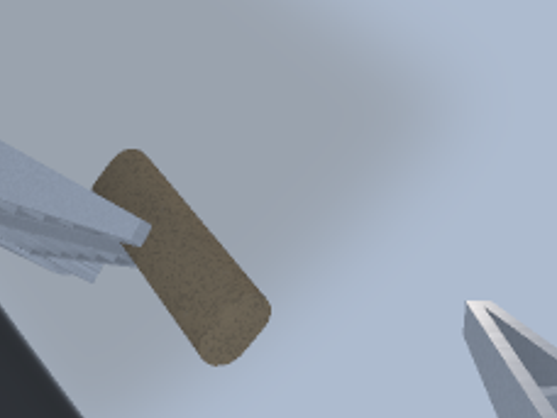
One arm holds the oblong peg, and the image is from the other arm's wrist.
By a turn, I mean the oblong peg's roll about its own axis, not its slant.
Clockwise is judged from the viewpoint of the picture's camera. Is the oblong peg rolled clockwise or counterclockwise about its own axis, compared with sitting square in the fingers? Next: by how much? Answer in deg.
0 degrees
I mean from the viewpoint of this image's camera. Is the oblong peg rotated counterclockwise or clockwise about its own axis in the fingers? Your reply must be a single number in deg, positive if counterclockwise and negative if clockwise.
0
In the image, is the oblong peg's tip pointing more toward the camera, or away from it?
toward
